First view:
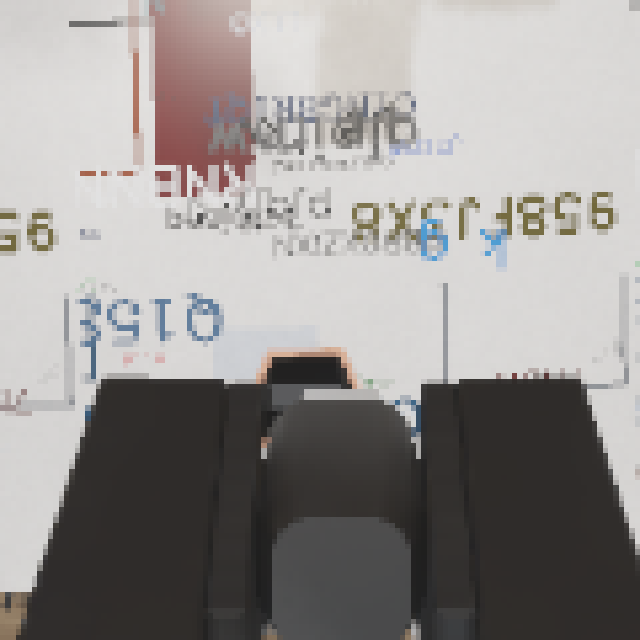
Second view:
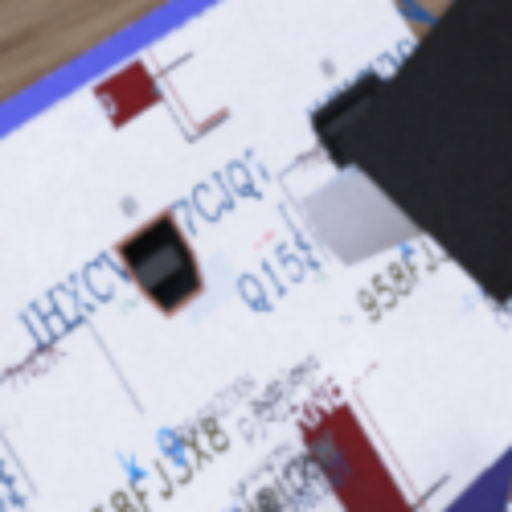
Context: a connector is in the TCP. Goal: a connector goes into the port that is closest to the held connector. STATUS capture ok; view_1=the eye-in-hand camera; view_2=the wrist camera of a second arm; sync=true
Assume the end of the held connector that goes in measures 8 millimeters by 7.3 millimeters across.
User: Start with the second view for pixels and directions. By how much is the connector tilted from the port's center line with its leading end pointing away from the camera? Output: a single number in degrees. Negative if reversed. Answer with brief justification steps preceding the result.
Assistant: If it were straight, the connector would be seen about 50° from end-on
It's seen about 53° from end-on
Its rear end leans 53 - 50 = 3° further from the camera, so its leading end points nearer to the camera
Final answer: -3
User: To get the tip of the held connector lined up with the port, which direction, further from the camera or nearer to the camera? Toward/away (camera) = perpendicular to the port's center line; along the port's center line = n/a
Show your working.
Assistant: The second view: leading end at (339, 221), port at (163, 265)
The first view: leading end at (341, 432), port at (306, 397)
Let g be the gap along the axis, d the offset away from the second view's camera, and s the offset downward in the second view
s ≈ 3.0 mm
In the second view it looks 15.9 mm out along the axis: 0.72 g + 0.69 d - 0.01 s = 15.9
In the first view it looks 2.4 mm across the axis (right is positive): -0.98 d + 0.22 s = 2.4
Solving: g = 23.8 mm, d = -1.8 mm
Final answer: Further
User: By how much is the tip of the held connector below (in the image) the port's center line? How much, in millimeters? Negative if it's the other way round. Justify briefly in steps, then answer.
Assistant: Leading end at (339, 221), port at (163, 265)
Gap along the axis ≈ 23.8 mm
Pushed straight in, it lands at (165, 298)
Its miss has a component of 31.5 px toward the bottom of the picture
Scale that way ≈ 10.37 px/mm
Offset = 31.5 / 10.37 = 3.0 mm
Final answer: 3.0
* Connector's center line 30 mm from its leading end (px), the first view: (341, 543)
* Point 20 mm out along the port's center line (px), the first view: (312, 454)
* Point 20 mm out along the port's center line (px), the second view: (306, 199)
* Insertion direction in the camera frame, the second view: [-0.56, 0.38, 0.74]
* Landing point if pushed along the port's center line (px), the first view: (329, 367)
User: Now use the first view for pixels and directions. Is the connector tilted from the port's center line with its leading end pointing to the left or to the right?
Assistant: Right
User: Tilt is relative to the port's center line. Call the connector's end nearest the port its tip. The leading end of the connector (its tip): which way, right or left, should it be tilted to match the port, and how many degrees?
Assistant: Left, 2°
